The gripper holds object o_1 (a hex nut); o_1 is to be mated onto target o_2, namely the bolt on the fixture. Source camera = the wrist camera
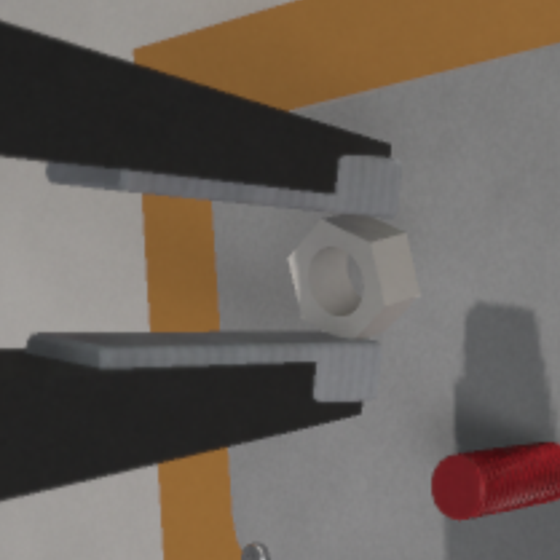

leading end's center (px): (373, 270)
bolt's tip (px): (455, 487)
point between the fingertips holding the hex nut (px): (355, 275)
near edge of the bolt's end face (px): (482, 487)
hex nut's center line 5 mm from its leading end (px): (345, 278)
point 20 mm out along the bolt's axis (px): (341, 506)
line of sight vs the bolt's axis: 37°
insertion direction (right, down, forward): [0.48, 0.06, 0.87]
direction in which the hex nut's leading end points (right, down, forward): [0.48, -0.17, 0.86]
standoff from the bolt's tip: 0.4 cm
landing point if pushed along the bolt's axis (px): (395, 271)
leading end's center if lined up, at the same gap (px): (434, 491)

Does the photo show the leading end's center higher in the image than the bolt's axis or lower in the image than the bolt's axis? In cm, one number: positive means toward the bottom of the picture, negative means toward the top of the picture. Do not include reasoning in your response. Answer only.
-2.6

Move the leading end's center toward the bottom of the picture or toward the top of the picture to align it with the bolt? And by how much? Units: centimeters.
down, 2.6 cm

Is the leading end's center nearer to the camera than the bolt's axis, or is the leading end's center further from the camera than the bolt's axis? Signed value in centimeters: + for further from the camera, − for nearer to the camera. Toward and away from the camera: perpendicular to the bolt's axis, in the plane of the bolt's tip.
0.8

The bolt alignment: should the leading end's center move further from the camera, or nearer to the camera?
nearer

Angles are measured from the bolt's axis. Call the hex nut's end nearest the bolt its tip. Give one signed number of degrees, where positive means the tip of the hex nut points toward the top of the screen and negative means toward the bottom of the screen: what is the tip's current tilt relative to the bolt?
13
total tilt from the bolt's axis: 13°
